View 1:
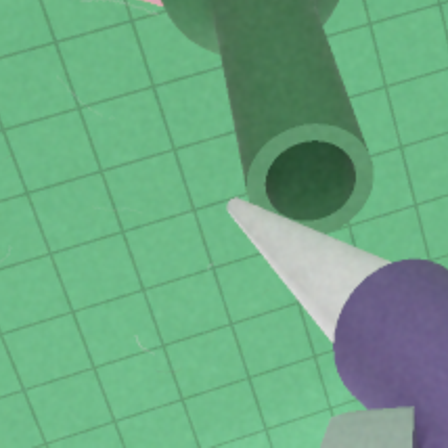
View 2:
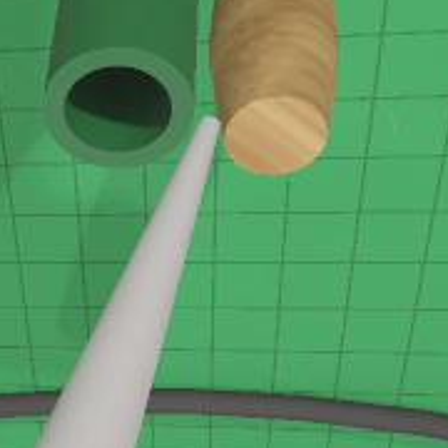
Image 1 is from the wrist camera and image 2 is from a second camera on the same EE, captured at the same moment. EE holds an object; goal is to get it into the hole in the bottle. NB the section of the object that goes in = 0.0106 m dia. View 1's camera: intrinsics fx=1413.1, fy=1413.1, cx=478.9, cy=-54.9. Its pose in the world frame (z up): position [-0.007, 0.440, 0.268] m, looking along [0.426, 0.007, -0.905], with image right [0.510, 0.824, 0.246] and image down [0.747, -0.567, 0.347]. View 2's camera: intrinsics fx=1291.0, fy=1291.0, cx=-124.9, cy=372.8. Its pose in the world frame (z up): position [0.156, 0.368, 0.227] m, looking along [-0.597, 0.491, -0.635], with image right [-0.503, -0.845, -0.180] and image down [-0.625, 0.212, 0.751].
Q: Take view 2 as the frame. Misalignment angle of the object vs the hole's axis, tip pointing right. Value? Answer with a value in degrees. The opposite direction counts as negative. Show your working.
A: Tip at (210, 123)
30 mm back along its center line: (117, 367)
If it were straight, that would be at (205, 335)
The difference has a component of 85.1 px left
At about 11.13 px/mm, that's 85.1 / 11.13 = 7.6 mm
Its tail end leans asin(7.6 / 30) = 15° that way, so its tip points right
Final answer: 15
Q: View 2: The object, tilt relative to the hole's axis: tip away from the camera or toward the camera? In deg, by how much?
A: toward, 14°
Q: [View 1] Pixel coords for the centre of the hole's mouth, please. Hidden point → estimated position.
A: (310, 181)
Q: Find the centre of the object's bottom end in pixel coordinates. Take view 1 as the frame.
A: (235, 206)
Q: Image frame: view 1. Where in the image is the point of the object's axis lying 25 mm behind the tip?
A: (304, 258)
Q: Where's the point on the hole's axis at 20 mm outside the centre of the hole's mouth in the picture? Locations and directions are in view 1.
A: (335, 270)
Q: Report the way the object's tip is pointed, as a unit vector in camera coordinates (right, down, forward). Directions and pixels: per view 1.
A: [-0.44, -0.05, 0.89]
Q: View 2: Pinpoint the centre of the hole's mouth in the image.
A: (117, 110)
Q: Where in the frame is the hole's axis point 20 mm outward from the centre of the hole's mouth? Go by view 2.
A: (104, 239)
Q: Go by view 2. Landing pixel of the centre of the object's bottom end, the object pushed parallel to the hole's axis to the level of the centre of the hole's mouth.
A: (210, 112)
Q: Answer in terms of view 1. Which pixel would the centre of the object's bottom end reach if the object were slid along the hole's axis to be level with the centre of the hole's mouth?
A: (234, 199)
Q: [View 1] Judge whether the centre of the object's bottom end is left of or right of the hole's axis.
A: left
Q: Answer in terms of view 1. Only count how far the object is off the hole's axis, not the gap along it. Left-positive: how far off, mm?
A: 9.6 mm
